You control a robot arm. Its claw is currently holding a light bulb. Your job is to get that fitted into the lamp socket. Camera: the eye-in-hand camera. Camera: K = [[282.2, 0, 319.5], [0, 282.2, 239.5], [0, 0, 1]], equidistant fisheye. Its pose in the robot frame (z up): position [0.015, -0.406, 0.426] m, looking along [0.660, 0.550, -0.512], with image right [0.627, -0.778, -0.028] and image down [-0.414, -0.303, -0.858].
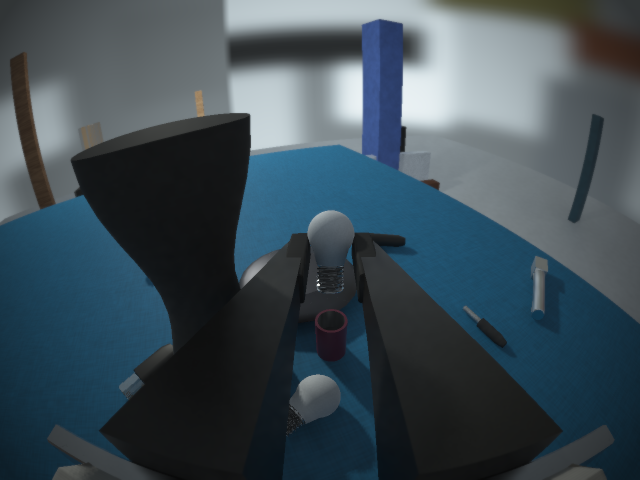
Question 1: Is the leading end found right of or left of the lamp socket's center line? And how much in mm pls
left, 0.6 mm

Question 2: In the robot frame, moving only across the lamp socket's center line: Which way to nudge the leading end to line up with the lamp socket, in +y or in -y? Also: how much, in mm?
-y, 1.2 mm

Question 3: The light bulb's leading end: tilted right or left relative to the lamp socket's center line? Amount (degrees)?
left, 1 degree

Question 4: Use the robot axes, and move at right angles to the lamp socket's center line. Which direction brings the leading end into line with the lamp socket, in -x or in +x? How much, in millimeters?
-x, 0.6 mm

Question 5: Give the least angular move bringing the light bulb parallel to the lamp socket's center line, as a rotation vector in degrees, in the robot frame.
[13, -19, 0]

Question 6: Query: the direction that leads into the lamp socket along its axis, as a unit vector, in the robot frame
[0.00, 0.00, -1.00]

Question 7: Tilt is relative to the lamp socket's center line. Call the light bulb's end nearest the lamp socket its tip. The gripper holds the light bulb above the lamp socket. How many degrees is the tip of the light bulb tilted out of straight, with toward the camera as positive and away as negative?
+23°
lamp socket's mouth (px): (331, 320)
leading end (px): (330, 290)
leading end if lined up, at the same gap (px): (331, 291)
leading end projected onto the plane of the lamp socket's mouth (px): (330, 318)
